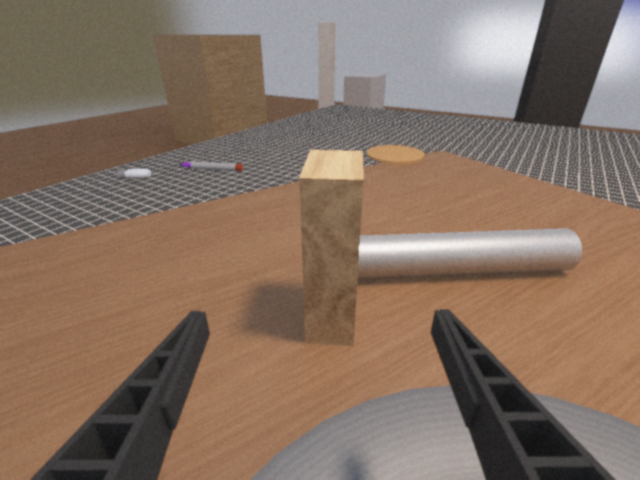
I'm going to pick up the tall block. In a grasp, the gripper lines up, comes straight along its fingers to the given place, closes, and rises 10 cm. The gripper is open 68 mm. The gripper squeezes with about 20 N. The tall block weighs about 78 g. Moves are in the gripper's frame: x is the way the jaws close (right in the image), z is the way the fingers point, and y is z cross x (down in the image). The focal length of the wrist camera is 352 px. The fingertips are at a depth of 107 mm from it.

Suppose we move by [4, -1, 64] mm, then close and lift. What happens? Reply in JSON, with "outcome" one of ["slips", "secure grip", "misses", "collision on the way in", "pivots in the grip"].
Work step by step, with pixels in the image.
Open fingertips: [255, 223] and [402, 222]
Their height above the table: 83 mm
Way in: clear.
Between the pads: nothing. They close 3 mm short of it.
Answer: {"outcome": "misses"}
